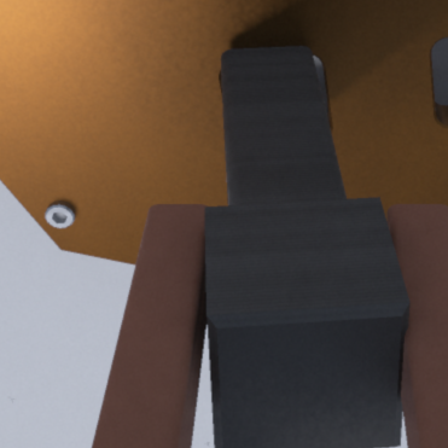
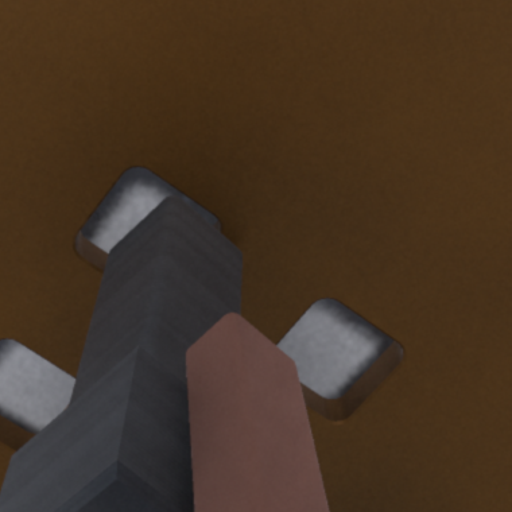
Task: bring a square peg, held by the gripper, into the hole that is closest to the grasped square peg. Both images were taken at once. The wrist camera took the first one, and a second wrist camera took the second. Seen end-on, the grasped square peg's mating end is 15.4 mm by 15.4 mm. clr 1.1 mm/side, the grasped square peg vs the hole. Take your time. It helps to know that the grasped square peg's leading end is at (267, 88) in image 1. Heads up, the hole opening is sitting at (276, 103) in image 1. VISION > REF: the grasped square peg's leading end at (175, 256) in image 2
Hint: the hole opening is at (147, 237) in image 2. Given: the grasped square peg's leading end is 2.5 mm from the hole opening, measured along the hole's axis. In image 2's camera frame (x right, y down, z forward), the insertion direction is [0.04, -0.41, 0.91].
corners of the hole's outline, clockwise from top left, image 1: (218, 65), (320, 53), (332, 140), (234, 151)
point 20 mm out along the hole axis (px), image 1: (275, 168)
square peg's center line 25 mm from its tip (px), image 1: (278, 169)
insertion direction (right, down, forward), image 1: [-0.01, -0.48, 0.88]
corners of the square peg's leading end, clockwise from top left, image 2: (103, 255), (172, 190), (247, 256), (177, 318)
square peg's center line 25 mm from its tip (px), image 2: (161, 346)
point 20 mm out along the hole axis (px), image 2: (140, 295)
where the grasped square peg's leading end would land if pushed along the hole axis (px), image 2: (175, 249)
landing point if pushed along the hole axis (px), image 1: (267, 81)
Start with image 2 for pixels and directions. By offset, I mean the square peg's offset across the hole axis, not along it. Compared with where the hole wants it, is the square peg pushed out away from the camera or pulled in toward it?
Pushed out
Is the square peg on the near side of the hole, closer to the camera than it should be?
No
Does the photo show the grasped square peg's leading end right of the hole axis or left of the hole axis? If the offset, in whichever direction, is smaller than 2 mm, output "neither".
right
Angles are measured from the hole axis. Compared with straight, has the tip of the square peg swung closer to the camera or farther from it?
closer
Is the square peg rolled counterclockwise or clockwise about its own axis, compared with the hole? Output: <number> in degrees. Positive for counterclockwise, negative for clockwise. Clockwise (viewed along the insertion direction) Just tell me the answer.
-7
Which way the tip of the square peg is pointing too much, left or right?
It points too much to the right.
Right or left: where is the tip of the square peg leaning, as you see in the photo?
right
